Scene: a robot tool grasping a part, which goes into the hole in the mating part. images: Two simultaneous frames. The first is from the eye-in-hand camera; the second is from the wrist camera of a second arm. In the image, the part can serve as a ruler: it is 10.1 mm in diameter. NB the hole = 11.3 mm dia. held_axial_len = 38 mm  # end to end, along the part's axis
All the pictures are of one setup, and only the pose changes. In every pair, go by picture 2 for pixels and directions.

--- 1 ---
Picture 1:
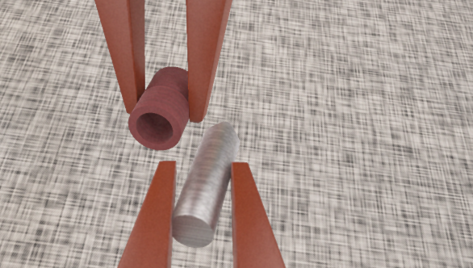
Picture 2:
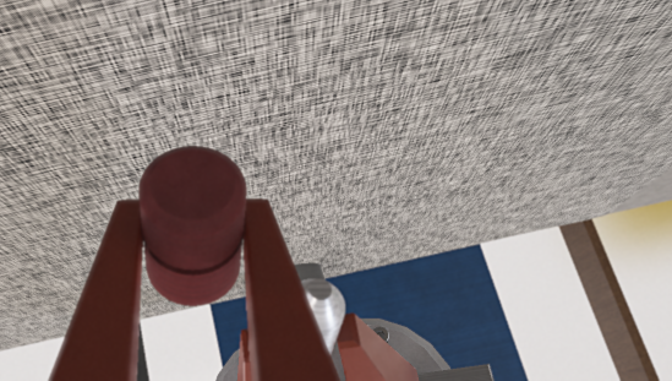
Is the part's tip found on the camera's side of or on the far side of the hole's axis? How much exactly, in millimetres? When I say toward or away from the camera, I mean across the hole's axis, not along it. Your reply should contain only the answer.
Camera's side, 1.0 mm
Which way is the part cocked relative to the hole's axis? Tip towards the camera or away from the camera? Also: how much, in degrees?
0 deg
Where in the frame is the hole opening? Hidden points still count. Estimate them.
(193, 261)
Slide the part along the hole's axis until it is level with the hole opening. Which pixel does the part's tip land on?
(321, 285)
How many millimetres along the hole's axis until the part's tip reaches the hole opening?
1.4 mm

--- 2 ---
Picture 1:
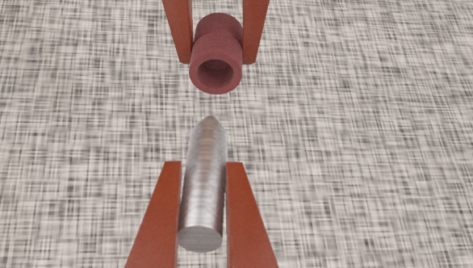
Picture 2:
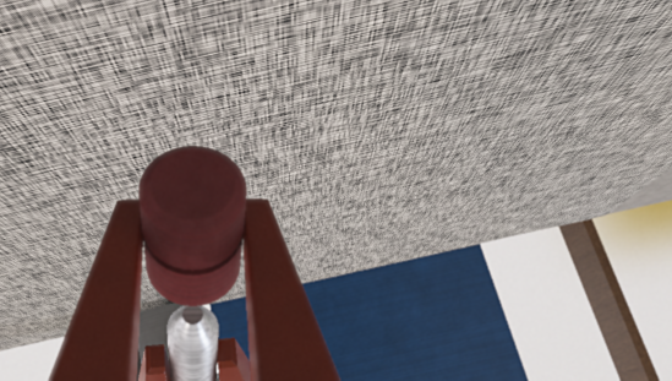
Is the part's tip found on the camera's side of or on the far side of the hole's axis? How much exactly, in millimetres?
0.0 mm
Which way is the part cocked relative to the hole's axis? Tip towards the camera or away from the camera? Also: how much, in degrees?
0 deg
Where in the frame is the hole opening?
(193, 261)
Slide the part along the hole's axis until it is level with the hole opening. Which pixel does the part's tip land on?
(192, 261)
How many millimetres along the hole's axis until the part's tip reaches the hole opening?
20.7 mm

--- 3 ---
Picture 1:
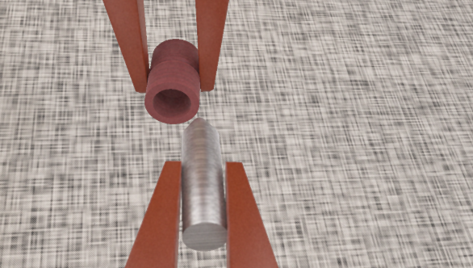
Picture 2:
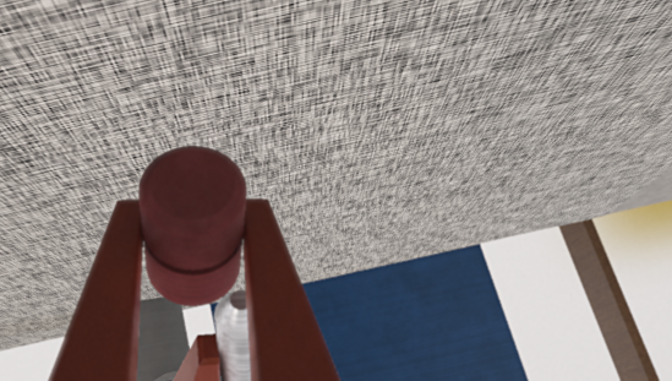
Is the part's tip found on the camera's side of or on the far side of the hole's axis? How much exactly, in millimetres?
Camera's side, 1.4 mm
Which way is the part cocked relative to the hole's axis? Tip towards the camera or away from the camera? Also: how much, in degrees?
Away, 1 deg
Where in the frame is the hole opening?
(193, 261)
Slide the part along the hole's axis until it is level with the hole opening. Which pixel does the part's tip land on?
(243, 271)
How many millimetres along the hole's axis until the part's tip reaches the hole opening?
10.6 mm

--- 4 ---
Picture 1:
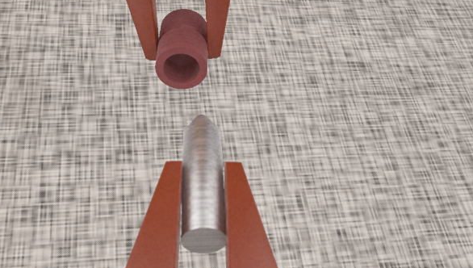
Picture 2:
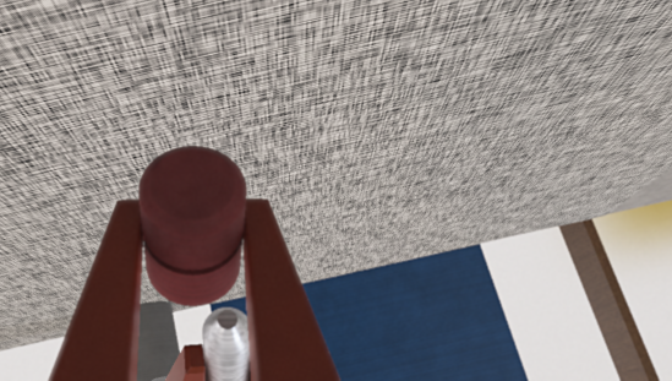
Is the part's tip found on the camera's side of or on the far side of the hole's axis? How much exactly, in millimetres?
Far side, 0.5 mm
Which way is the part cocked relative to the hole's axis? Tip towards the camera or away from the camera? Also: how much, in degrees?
Towards, 2 deg
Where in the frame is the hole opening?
(193, 261)
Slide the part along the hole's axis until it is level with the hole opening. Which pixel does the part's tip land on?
(231, 260)
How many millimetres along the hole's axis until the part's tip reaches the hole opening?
23.3 mm
